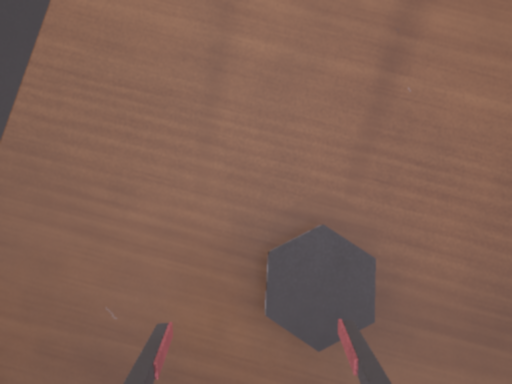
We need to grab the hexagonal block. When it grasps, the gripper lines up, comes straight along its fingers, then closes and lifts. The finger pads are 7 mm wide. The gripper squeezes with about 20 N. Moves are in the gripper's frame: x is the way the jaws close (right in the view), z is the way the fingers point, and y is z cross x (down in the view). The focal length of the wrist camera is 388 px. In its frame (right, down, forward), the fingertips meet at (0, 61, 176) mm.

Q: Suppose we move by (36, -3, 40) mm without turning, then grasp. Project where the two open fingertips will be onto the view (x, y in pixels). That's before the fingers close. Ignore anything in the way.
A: (251, 281) and (386, 278)

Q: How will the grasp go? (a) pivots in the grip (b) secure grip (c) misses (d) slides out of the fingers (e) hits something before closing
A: b
